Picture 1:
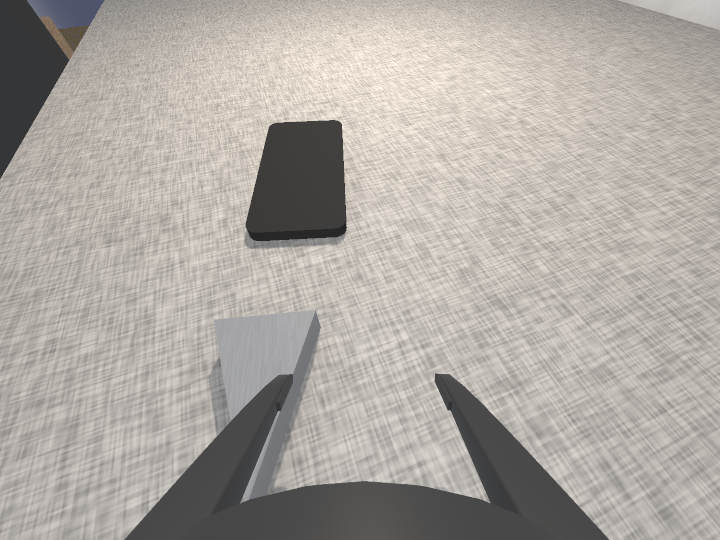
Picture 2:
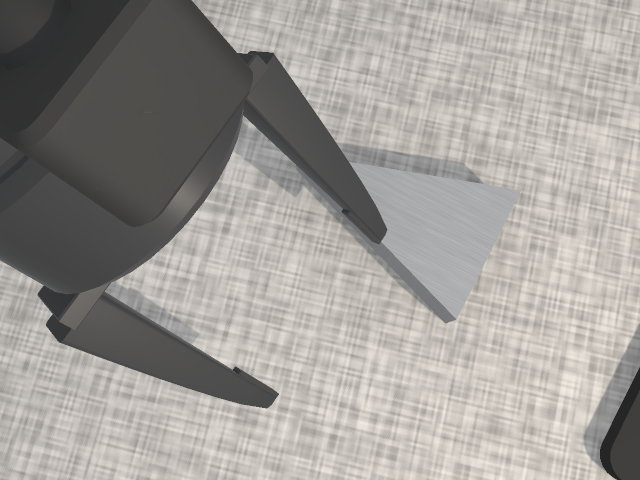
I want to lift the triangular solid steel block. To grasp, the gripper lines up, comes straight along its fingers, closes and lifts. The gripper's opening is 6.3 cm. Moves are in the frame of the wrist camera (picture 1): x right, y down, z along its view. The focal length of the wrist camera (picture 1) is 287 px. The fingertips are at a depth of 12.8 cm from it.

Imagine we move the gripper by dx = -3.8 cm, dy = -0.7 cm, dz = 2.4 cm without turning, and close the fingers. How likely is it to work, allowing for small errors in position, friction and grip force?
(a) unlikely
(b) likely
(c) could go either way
a

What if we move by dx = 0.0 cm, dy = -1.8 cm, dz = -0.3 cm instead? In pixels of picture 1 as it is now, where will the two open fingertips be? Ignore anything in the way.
(291, 338) and (436, 337)

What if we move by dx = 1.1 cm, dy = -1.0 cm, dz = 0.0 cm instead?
(316, 356) and (458, 355)
